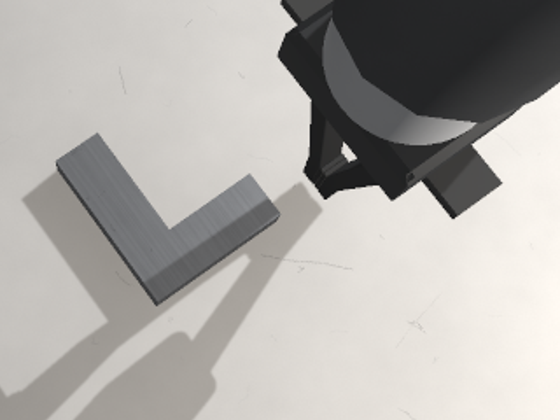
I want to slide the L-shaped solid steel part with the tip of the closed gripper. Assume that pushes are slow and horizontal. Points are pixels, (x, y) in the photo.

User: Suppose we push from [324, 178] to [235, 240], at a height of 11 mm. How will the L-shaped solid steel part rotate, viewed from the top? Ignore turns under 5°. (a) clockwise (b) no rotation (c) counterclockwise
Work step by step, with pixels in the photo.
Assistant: In the photo, it goes mostly left.
The center of mass is at [161, 221].
The push's line passes below the center of mass.
Pushing left, below the center of mass, turns it clockwise.
Answer: a
